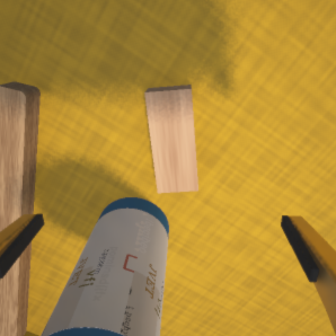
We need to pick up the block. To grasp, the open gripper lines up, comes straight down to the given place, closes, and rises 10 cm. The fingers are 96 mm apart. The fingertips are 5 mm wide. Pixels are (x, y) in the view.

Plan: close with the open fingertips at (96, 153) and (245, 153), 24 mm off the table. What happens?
The fingers miss it, and close on air.
